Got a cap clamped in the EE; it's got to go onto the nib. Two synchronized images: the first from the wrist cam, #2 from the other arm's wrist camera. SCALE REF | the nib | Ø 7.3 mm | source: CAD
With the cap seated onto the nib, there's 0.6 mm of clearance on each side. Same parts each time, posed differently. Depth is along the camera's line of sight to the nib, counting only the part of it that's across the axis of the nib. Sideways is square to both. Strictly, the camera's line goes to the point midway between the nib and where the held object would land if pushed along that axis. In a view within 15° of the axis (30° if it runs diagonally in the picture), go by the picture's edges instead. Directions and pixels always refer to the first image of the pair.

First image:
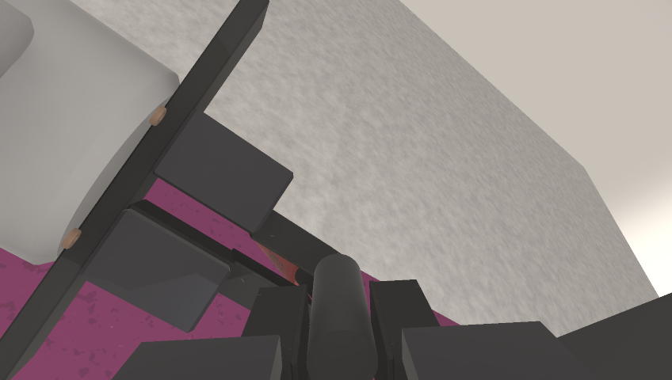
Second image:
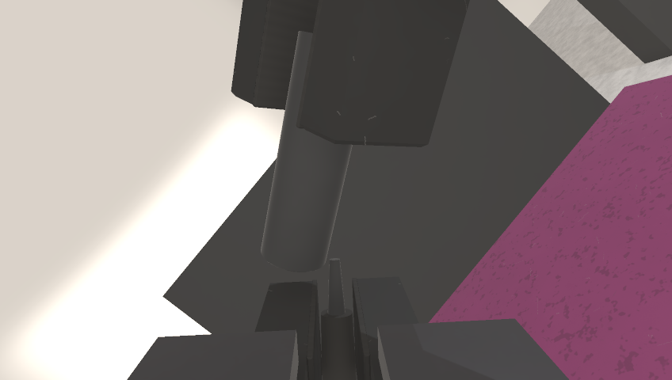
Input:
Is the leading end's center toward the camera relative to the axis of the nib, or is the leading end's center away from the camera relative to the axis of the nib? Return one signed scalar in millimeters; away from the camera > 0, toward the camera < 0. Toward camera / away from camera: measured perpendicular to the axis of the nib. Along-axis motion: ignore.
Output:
-8.2
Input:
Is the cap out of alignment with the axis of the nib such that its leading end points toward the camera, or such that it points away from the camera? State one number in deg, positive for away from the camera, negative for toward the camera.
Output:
14
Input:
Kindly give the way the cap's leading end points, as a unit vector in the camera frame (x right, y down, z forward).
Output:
[-0.01, -0.19, 0.98]

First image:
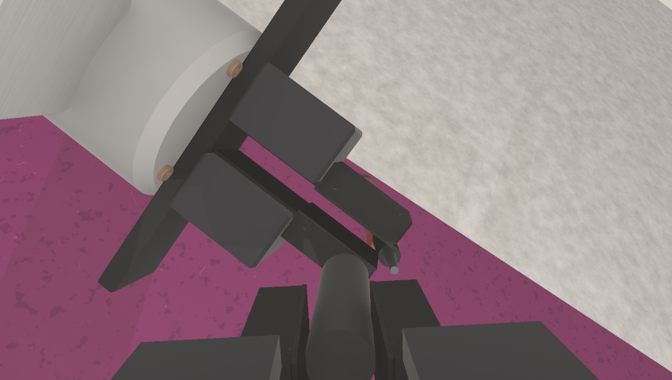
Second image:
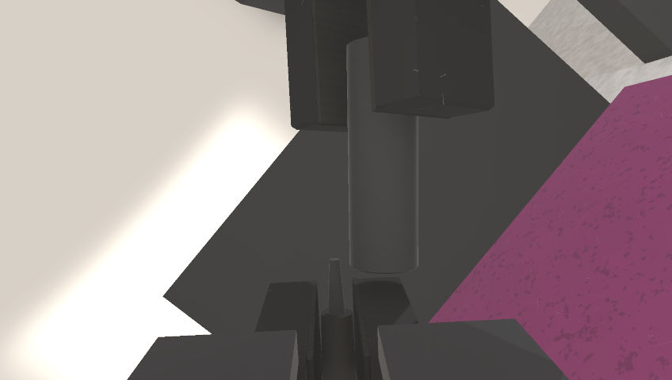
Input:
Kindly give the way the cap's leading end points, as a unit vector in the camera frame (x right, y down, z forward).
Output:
[0.05, -0.19, 0.98]

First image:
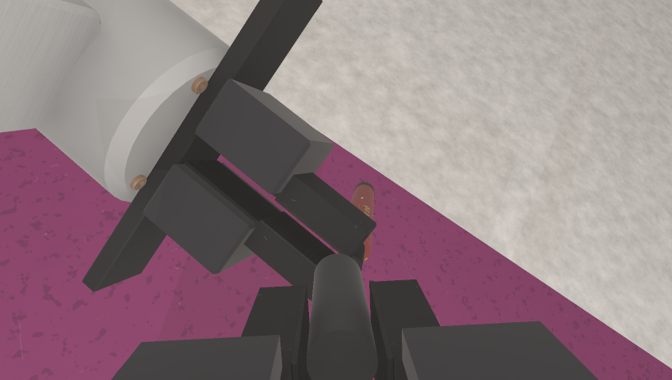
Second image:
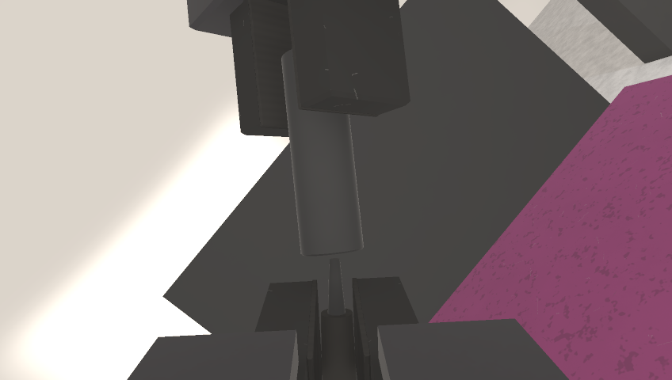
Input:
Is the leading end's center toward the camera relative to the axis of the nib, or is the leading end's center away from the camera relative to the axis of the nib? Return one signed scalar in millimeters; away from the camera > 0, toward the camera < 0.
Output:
-1.8
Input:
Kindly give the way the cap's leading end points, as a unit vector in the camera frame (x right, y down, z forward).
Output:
[-0.01, -0.19, 0.98]
